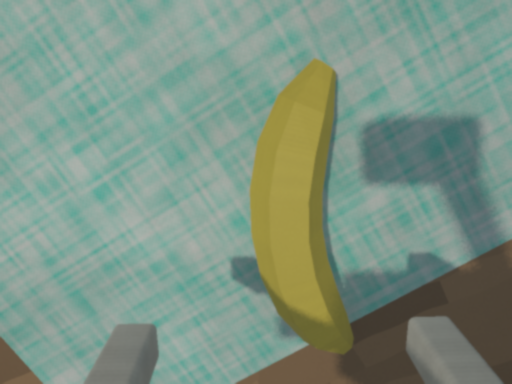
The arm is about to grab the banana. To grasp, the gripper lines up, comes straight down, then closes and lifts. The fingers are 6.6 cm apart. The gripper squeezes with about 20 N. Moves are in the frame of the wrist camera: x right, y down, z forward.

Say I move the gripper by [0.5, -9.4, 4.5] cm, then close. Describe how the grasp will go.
The fingers miss it, and close on air.
